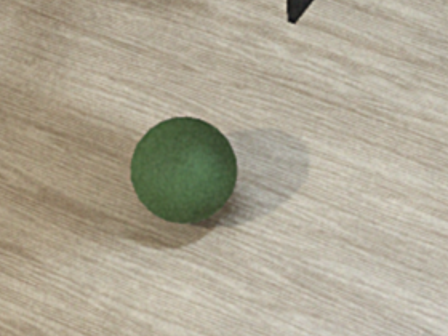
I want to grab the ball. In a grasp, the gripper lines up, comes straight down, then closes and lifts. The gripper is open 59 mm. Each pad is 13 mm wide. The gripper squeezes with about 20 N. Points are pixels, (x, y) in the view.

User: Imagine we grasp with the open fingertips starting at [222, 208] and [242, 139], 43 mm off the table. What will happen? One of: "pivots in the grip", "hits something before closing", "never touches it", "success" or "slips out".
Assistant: slips out
